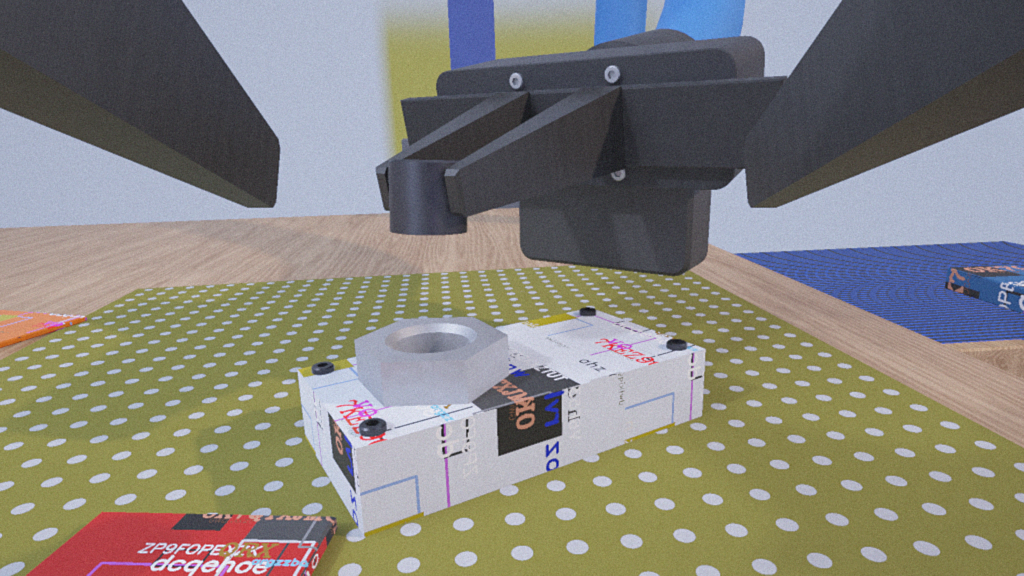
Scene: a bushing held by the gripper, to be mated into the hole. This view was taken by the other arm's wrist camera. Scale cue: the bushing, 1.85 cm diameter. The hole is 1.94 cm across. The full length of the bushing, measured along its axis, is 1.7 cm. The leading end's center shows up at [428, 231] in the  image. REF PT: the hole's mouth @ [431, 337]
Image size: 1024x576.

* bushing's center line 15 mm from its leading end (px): [428, 167]
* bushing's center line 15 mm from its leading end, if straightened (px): [425, 167]

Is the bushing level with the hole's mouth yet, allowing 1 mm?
no
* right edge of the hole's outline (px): [469, 334]

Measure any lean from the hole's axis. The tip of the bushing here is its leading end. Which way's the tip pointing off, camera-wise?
Toward the camera.

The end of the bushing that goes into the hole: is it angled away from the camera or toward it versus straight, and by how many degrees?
Toward the camera, 3°
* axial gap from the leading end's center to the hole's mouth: 27 mm

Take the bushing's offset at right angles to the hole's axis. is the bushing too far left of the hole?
no

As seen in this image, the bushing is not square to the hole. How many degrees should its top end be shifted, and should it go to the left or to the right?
3 degrees, to the left

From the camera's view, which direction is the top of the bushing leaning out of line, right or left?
Right
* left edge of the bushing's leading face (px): [389, 231]
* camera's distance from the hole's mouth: 15.6 cm
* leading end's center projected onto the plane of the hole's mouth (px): [435, 337]
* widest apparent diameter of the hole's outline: 77 px
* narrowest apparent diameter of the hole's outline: 24 px
